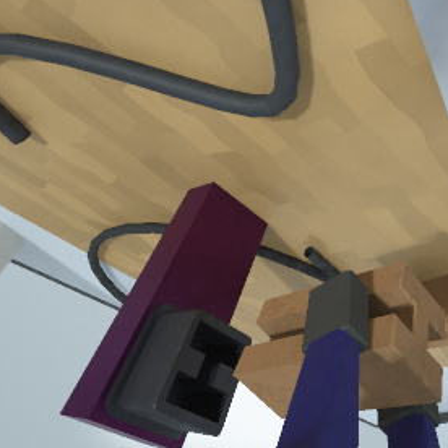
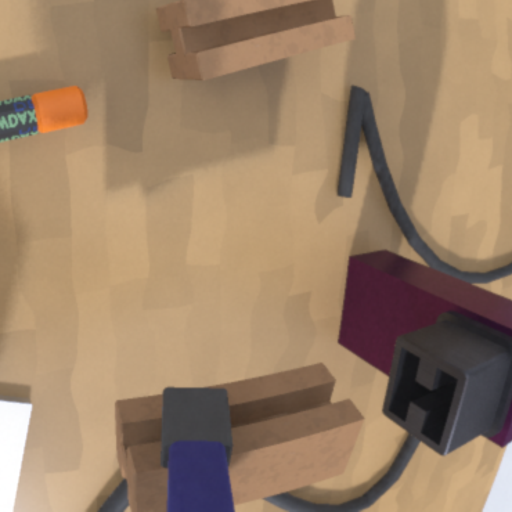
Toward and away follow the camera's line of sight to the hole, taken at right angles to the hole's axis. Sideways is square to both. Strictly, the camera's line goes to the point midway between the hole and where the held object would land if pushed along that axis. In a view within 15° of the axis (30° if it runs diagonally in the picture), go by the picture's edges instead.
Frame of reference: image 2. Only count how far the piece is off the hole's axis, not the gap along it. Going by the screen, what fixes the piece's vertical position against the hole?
Bring it lower
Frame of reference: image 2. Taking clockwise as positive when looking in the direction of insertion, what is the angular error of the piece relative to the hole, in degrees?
12°
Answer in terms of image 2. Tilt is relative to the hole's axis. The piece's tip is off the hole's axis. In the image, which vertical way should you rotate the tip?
Up
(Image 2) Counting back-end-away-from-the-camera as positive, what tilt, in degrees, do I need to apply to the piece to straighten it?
-7 degrees
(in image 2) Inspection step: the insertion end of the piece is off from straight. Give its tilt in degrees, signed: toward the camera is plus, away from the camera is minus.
7°
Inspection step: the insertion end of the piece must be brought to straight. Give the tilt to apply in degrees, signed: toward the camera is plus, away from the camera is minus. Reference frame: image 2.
-7°
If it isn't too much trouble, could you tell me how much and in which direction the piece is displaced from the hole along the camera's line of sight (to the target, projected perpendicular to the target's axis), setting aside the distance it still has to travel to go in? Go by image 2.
2.5 mm away from the camera
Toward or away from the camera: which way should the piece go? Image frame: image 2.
Toward the camera
